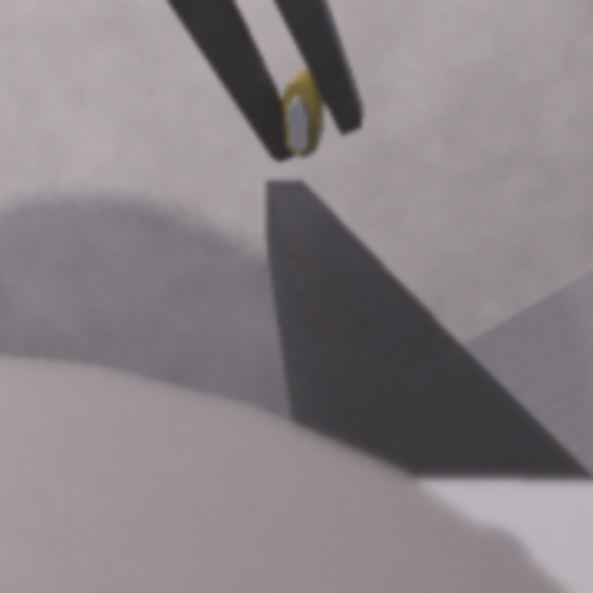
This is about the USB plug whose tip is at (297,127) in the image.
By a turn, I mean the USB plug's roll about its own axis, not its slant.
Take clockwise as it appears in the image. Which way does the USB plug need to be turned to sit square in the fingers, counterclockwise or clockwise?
Counterclockwise

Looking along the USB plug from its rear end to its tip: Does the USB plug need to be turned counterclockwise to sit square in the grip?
No

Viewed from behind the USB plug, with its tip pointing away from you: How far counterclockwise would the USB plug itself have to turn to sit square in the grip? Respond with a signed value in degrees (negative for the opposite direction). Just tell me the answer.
-22

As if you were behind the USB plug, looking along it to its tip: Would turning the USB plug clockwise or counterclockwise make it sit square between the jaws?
Clockwise
